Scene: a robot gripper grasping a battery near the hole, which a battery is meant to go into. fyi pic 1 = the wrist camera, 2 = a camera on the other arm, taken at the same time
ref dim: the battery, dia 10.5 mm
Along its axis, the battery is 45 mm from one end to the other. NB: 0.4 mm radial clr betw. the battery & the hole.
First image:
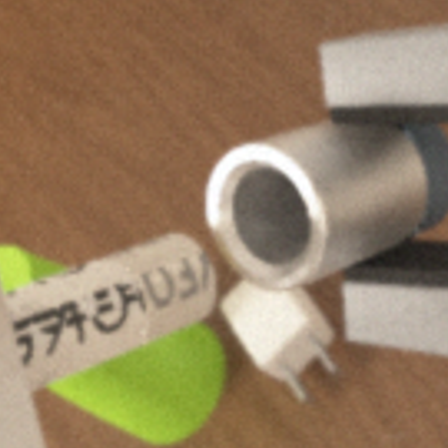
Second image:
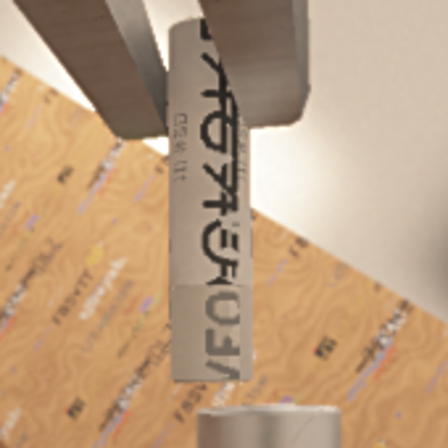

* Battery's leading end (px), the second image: [211, 382]
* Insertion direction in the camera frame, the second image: [0.01, 1.00, 0.03]
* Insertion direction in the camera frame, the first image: [0.78, -0.31, 0.54]
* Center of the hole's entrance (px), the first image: [263, 219]
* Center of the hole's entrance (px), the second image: [268, 408]
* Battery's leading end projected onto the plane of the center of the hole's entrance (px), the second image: [211, 404]
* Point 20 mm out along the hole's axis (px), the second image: [267, 233]
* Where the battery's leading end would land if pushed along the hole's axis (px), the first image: [200, 271]
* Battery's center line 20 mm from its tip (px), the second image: [210, 222]
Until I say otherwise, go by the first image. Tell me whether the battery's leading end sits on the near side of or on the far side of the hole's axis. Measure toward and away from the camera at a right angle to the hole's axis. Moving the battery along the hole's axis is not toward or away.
Far side
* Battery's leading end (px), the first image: [184, 277]
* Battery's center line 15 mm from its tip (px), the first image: [92, 313]
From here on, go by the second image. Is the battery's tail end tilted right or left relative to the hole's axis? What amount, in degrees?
0 degrees
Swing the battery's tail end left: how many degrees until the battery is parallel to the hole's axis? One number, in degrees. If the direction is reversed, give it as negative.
0
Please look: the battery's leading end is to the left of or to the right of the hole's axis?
Left
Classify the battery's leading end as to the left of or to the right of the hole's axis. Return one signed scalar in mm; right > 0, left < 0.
-6.8
